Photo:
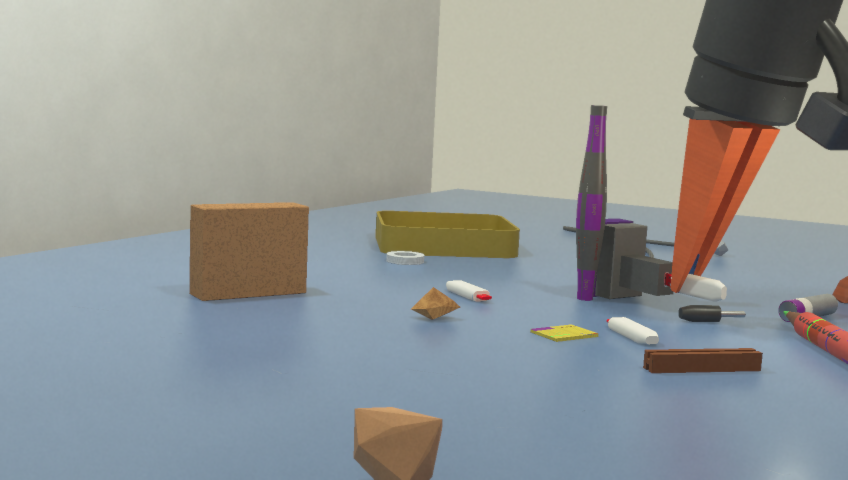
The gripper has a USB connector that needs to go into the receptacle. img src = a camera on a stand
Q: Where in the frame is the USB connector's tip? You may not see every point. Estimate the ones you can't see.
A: (666, 279)

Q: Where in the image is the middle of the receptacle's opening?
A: (666, 279)

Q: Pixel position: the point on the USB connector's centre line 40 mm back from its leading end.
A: (713, 290)

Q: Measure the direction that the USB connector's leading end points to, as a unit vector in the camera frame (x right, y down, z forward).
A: [-0.54, -0.14, 0.83]

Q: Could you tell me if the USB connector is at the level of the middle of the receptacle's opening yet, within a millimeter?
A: yes

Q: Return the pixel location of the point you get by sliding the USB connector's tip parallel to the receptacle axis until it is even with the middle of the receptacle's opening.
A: (666, 279)

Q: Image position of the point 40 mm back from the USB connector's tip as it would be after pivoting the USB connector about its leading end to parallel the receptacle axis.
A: (714, 290)

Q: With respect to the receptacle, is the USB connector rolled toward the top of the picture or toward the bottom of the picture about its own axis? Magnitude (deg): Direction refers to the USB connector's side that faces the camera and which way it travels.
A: Unclear from this view: probably between 21.0° up and 7.0° down. I'd look again from closer, or from another side.

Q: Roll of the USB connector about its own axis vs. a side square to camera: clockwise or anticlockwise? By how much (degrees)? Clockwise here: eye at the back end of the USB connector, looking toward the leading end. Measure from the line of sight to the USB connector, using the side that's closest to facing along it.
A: Unclear from this view: somewhere between 1.0° anticlockwise and 29.0° anticlockwise. A closer look or another angle would help.
